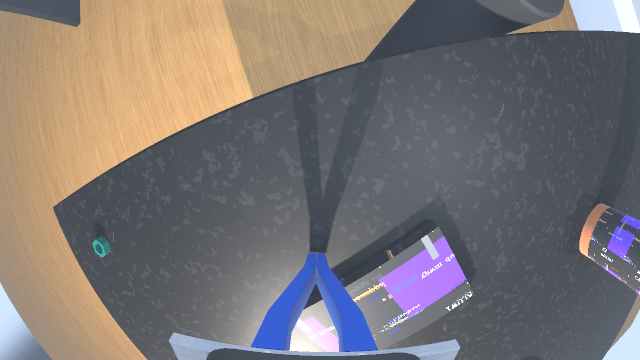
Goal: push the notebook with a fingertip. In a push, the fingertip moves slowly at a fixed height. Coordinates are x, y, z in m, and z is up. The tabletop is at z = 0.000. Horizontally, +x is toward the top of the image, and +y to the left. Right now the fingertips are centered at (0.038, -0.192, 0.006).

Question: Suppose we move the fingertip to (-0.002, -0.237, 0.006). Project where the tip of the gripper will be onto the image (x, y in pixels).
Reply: (377, 303)

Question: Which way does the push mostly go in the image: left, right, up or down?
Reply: right

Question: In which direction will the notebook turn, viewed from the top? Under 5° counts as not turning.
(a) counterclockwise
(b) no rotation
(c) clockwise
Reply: b
